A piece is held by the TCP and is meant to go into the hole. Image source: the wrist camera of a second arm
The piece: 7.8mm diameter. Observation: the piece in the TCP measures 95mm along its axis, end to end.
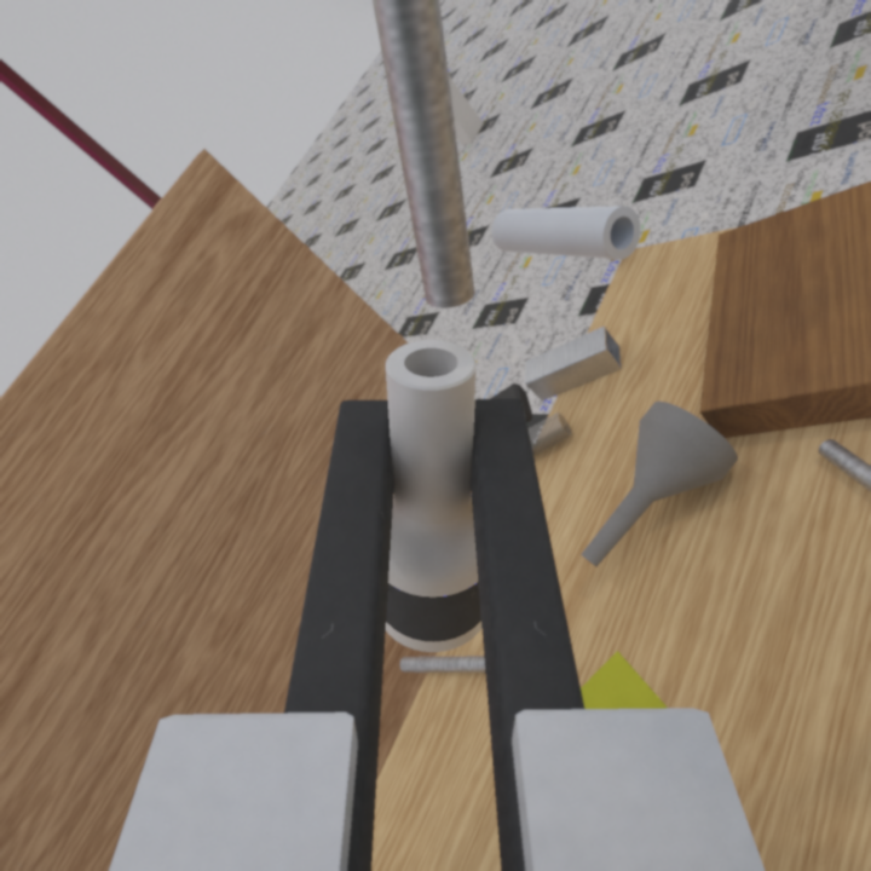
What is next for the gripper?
Tilt the piece's tail end 8° to the right, pivoting on its leading end. Shift the piece 3.1 mm to the left and 2.0 mm nearer to the camera. Then guide it straight in.
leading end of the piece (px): (450, 295)
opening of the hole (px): (431, 362)
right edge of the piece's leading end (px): (475, 292)
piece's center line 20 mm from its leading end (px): (430, 163)
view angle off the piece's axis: 62°
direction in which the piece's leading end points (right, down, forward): [0.15, 0.75, 0.64]
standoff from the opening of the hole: 11.0 mm
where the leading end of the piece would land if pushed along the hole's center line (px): (449, 355)
